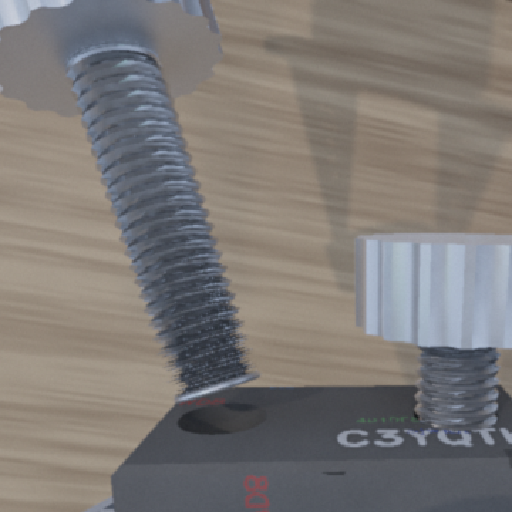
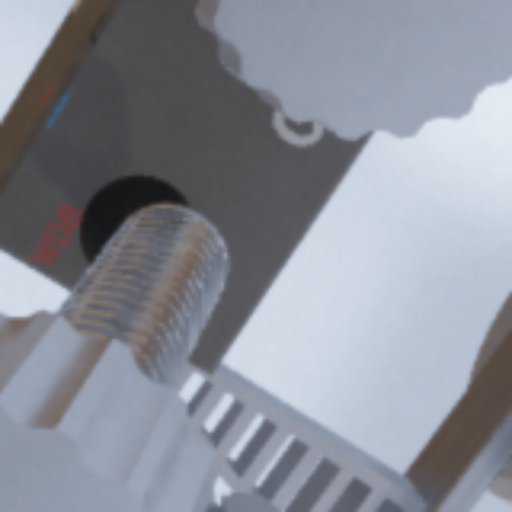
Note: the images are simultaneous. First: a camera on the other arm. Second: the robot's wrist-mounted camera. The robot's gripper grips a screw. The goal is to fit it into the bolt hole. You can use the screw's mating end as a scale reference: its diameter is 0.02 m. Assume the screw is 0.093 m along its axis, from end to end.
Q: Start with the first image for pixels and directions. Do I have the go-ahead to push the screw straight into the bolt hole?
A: Not yet. Swing the screw's tail end 14° right and 16° to the near side, pivoting on its tip. Shift the screw 1 mm right and 5 mm to the far side. Then slide it straight in.
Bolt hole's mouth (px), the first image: x=223, y=418
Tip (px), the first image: x=219, y=390
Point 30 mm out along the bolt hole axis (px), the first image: x=215, y=290
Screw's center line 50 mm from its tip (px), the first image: x=148, y=172
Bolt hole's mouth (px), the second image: x=137, y=232
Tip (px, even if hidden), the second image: x=172, y=256
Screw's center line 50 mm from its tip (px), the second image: x=84, y=397
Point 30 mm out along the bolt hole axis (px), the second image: x=155, y=278
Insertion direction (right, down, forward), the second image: [-0.04, -0.20, 0.98]
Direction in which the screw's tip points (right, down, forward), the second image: [0.30, -0.32, 0.90]
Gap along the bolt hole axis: 9 mm
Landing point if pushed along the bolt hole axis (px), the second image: x=166, y=244
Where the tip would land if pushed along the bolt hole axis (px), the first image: x=221, y=426
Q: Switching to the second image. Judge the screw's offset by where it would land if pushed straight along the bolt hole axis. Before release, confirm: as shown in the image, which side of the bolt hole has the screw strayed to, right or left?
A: Right
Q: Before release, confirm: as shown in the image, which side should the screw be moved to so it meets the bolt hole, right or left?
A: Left
